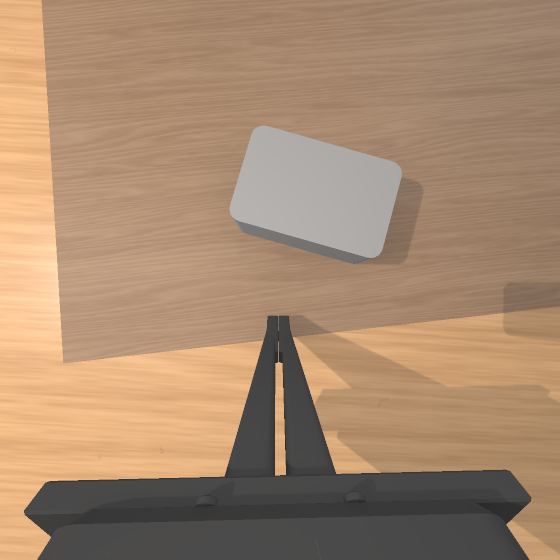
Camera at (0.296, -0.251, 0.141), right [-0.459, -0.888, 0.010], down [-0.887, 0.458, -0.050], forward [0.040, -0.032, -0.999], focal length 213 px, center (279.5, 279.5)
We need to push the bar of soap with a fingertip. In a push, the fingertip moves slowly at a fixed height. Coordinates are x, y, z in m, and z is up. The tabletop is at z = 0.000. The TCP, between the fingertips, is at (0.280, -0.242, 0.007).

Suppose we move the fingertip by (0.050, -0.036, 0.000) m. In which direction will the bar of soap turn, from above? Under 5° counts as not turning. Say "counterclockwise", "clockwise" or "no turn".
clockwise

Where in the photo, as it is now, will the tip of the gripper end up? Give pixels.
(291, 225)

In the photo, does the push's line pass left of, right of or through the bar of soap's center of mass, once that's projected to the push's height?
Left of it
